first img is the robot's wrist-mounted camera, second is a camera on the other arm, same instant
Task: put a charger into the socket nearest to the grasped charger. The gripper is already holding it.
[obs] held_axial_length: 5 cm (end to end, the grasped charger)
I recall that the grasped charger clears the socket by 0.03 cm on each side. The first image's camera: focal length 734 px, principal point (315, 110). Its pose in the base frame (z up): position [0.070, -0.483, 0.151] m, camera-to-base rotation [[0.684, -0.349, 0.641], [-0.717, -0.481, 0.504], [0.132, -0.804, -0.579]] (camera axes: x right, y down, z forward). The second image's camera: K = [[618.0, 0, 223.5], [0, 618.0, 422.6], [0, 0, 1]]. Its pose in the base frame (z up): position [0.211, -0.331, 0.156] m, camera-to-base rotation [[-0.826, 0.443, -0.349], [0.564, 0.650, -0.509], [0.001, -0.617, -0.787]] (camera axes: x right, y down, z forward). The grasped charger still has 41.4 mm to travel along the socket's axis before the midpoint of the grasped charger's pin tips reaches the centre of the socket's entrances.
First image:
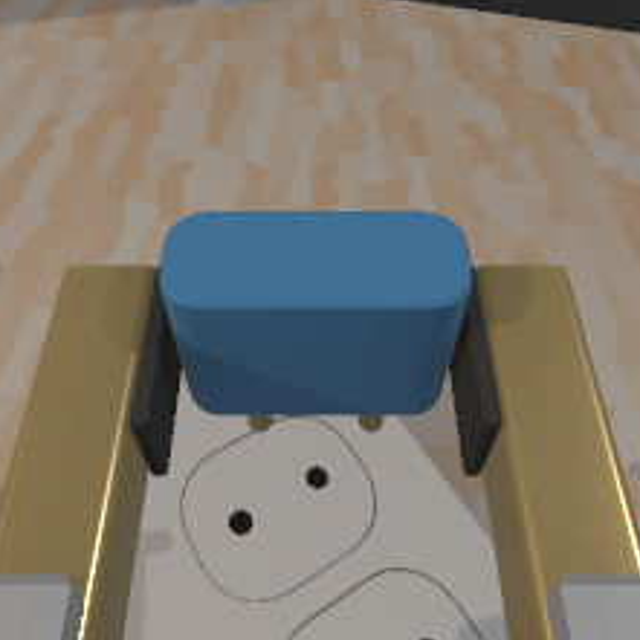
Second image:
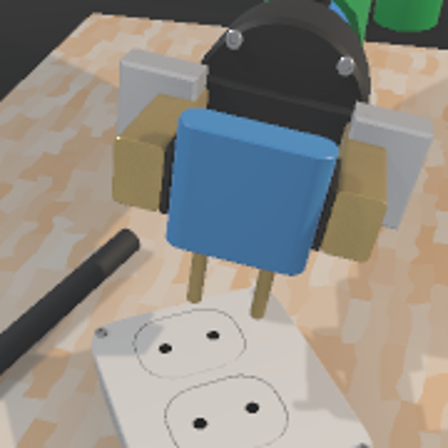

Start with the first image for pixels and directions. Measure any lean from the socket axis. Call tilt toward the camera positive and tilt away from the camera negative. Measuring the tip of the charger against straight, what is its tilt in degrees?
-10°
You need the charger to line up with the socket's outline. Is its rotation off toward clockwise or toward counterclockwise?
It's off toward clockwise.
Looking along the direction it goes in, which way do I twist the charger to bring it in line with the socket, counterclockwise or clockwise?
Twist it 33° counterclockwise.
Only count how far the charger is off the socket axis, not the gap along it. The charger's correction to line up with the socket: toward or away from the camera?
Away
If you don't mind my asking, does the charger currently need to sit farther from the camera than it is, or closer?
farther
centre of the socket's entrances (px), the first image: (280, 499)
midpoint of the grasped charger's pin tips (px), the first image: (315, 421)
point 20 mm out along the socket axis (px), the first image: (290, 448)
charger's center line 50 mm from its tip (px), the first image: (315, 256)
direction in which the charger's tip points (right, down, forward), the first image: [0.00, 0.71, 0.70]
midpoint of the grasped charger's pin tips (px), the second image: (225, 308)
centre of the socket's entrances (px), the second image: (226, 415)
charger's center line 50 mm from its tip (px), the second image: (259, 132)
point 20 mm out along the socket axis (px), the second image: (226, 375)
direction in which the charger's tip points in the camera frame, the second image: [-0.16, 0.70, 0.69]
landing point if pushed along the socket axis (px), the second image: (224, 399)
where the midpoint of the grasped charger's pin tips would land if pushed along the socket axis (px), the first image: (288, 533)
